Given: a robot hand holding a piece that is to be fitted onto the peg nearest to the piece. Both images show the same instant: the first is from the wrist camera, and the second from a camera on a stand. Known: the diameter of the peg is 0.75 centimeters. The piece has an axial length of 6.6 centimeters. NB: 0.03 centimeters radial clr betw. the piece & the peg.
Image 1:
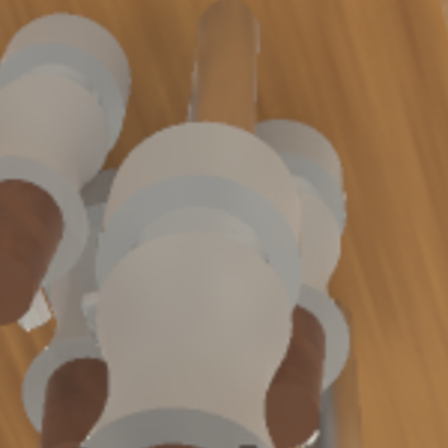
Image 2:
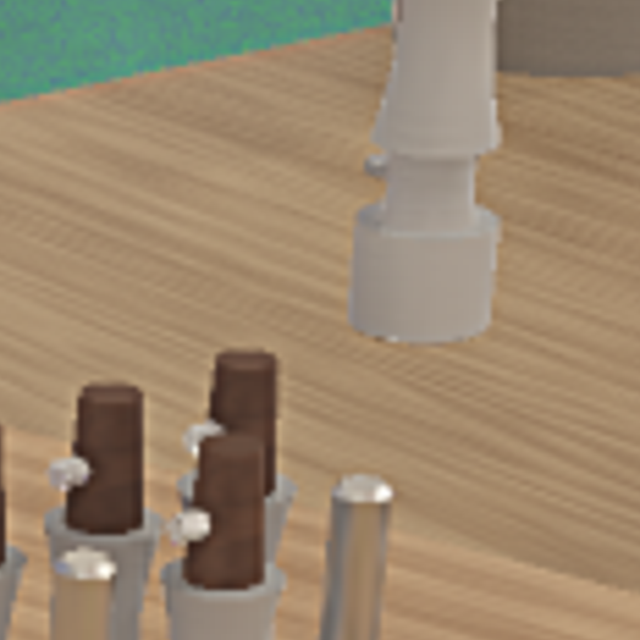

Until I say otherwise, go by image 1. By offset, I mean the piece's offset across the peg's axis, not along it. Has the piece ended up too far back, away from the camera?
No

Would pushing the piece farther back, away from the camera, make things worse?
No

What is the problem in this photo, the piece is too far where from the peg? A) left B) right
A
